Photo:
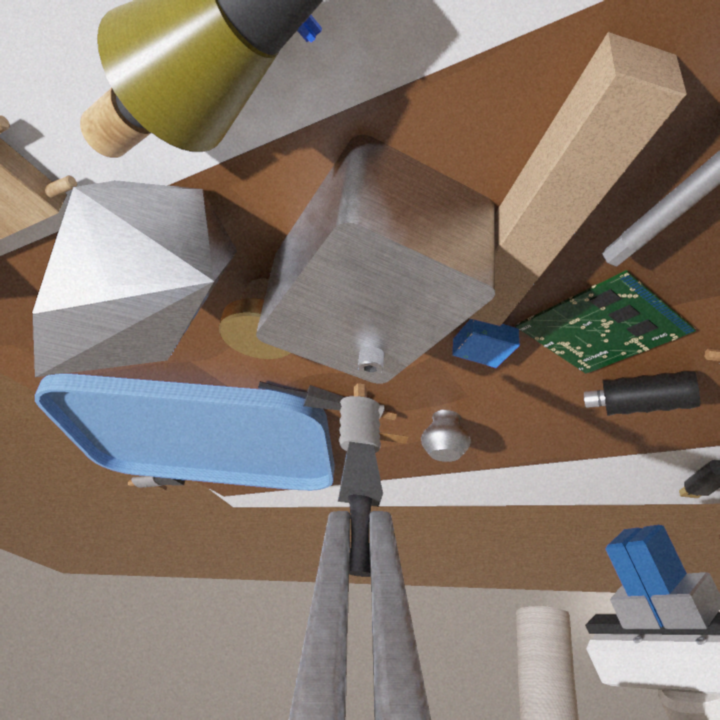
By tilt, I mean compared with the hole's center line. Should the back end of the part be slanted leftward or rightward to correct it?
It should be slanted leftward.

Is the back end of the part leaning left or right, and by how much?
Right, 5°

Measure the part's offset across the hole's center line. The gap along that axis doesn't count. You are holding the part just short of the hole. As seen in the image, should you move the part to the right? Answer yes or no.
Yes

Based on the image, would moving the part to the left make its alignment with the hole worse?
Yes

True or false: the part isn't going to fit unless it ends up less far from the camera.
True

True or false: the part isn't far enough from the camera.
False

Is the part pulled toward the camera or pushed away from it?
pushed

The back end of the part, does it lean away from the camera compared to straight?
No
